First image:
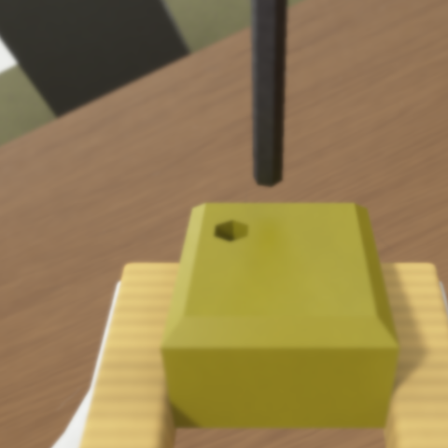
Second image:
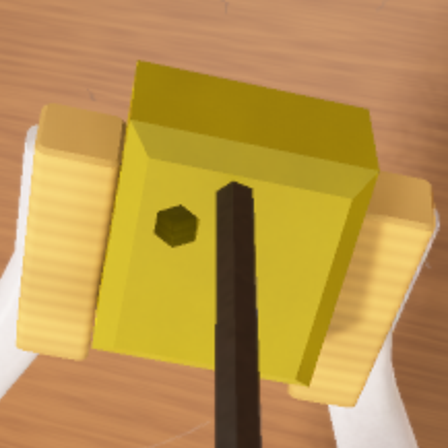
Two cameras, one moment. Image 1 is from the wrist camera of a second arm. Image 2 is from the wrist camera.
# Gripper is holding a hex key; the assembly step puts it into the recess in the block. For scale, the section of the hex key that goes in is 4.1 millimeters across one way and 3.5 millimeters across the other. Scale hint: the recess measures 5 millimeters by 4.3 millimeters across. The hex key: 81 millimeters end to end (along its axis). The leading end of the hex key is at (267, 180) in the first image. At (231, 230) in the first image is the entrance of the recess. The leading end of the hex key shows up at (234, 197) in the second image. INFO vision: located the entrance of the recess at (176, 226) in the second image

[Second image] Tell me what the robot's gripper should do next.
Swing the hex key's tail end 4° toward the camera, pivoting on its tip. Roll it 18° clockwise, as seen from its tail end. Move the hex key 5.6 mm left and 5.4 mm away from the camera. Then slide it straight in.
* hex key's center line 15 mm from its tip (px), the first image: (268, 71)
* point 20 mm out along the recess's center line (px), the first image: (221, 77)
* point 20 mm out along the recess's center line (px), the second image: (170, 341)
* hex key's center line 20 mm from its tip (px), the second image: (237, 331)
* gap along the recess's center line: 3.8 mm
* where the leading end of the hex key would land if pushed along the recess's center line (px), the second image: (234, 178)
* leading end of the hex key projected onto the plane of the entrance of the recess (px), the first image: (268, 204)

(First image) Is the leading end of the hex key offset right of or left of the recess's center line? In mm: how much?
5.0 mm right

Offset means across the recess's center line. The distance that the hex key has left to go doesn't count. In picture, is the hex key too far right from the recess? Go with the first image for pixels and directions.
Yes
